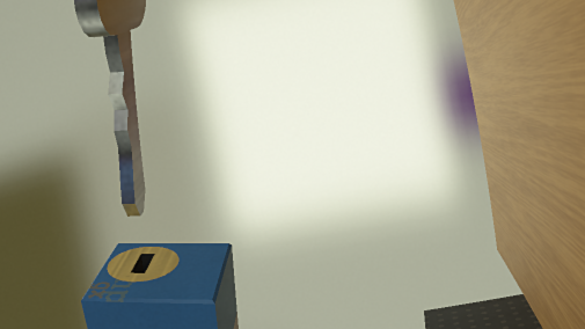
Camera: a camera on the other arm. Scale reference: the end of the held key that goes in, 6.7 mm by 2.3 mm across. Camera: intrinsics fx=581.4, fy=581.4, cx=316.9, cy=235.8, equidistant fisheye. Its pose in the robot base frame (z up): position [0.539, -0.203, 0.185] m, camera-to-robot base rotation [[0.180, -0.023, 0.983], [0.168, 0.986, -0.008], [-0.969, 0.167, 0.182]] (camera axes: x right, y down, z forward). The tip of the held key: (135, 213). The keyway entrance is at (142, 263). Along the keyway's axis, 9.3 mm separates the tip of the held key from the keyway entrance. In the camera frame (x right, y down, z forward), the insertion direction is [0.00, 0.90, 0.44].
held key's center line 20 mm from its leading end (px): (122, 95)

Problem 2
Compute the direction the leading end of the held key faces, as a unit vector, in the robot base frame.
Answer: [0.41, 0.88, 0.23]
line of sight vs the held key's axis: 68°

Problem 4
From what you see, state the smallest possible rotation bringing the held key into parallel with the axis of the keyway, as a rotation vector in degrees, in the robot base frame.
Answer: [0, 0, 0]
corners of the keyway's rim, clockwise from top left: (141, 253), (155, 253), (145, 273), (130, 273)

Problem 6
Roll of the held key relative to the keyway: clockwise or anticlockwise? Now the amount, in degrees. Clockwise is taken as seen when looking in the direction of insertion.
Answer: 0°
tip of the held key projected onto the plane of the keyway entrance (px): (142, 263)

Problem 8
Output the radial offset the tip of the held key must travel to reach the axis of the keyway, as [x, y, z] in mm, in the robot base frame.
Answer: [0.0, 0.0, 0.0]

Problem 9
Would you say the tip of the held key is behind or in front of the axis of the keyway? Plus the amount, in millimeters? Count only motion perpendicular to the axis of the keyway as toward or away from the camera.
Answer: 0.0 mm
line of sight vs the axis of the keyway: 63°
